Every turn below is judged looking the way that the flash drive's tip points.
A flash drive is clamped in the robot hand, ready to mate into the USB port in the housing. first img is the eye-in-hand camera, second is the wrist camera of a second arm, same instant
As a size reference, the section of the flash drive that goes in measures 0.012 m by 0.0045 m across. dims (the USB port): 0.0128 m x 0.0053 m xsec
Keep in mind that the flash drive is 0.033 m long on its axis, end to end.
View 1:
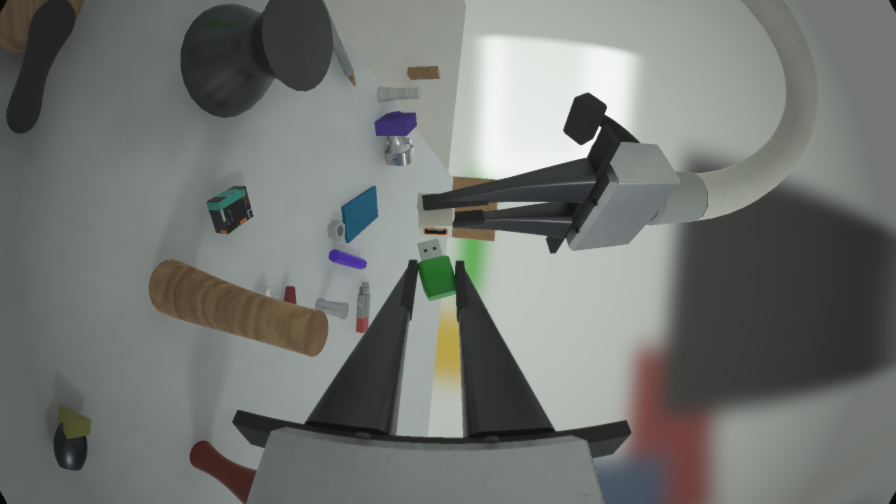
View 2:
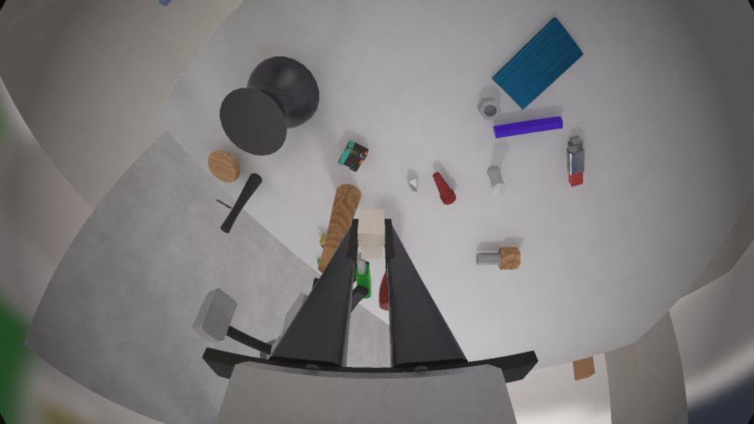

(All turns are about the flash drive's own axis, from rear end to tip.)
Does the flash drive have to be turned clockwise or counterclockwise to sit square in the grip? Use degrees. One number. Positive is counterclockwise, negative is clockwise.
0.8
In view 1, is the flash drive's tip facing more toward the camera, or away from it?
Away
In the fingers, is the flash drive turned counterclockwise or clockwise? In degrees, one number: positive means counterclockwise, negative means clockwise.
-0.8
